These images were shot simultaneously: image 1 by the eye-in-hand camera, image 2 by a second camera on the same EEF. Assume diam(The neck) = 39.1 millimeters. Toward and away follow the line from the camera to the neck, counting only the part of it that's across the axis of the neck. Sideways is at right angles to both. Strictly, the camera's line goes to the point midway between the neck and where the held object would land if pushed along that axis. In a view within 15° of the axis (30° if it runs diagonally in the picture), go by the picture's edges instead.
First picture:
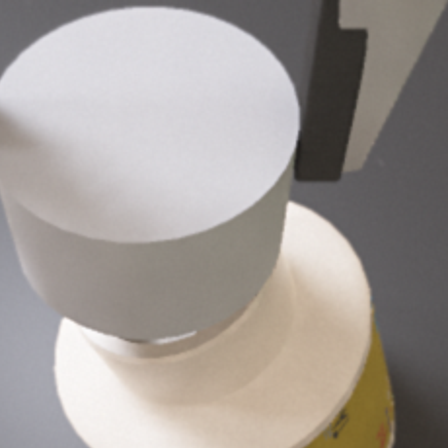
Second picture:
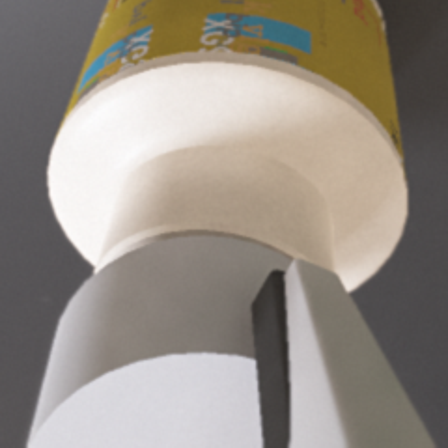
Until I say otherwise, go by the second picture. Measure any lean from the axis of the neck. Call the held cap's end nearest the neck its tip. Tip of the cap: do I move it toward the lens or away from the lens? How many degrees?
Toward the lens, 17°
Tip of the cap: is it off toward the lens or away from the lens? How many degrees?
Away from the lens, 17°
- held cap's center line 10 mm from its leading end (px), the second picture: x=202, y=417
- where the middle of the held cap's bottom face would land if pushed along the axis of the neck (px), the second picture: x=208, y=308
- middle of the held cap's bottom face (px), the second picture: x=202, y=364
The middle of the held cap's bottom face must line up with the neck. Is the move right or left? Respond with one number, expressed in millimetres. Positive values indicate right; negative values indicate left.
0.5
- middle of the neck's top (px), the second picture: x=211, y=310
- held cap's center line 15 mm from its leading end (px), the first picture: x=144, y=160
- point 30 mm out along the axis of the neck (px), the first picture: x=99, y=144
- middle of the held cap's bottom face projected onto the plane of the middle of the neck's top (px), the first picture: x=167, y=260
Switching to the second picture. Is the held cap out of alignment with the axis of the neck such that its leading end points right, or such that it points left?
left
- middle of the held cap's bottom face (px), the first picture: x=149, y=227
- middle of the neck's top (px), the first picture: x=166, y=264
